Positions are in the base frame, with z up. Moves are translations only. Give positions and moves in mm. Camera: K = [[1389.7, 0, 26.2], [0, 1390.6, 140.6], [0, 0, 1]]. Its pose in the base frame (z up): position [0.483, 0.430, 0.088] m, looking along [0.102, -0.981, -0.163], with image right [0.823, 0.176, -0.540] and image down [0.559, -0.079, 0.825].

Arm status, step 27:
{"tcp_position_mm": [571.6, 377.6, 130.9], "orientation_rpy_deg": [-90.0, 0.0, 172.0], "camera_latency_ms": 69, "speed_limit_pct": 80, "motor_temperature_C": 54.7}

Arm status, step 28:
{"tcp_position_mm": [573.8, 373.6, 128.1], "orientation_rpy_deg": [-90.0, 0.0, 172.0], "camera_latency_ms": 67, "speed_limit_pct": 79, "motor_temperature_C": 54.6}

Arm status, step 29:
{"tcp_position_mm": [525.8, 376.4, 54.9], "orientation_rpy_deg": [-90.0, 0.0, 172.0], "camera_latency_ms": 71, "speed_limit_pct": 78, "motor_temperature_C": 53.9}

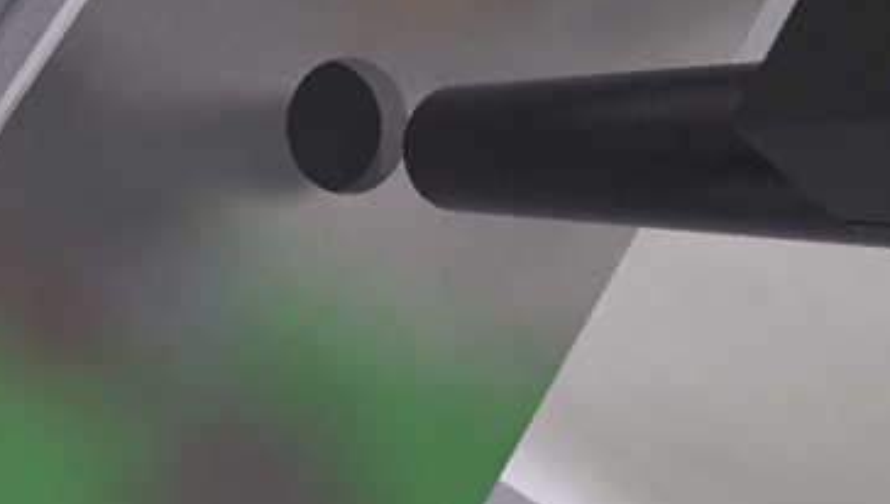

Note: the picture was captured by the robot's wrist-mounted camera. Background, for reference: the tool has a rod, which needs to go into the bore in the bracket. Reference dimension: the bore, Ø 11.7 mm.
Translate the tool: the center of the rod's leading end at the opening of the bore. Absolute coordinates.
[521.6, 363.1, 54.3]
